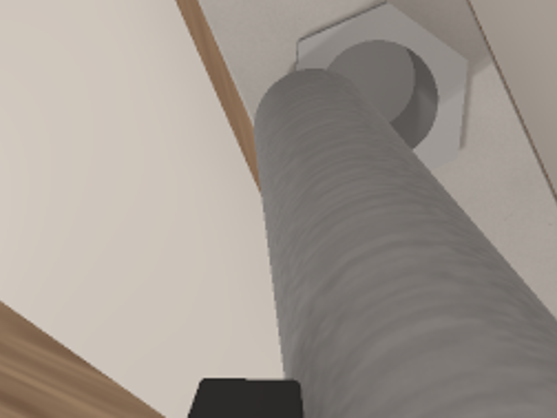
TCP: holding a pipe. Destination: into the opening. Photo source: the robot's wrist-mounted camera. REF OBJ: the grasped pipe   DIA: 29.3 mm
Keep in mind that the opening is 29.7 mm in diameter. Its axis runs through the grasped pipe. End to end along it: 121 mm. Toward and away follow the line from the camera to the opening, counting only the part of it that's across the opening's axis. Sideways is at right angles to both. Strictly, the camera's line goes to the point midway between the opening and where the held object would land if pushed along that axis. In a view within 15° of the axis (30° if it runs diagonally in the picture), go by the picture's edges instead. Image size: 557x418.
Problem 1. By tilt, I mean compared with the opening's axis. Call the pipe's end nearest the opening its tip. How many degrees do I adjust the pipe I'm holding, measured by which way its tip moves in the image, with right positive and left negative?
2°
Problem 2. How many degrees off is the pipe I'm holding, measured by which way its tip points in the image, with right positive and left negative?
-2°
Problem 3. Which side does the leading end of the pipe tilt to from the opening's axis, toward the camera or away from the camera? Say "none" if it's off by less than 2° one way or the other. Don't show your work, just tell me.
none
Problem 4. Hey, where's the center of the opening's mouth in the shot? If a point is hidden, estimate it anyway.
[378, 100]
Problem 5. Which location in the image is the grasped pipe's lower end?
[314, 129]
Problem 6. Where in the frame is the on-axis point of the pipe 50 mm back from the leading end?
[352, 216]
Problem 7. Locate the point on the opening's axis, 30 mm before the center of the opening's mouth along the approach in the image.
[406, 140]
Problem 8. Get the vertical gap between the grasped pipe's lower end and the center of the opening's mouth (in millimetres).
4.7 mm
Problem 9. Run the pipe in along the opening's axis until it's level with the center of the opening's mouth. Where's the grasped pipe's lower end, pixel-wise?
[312, 123]
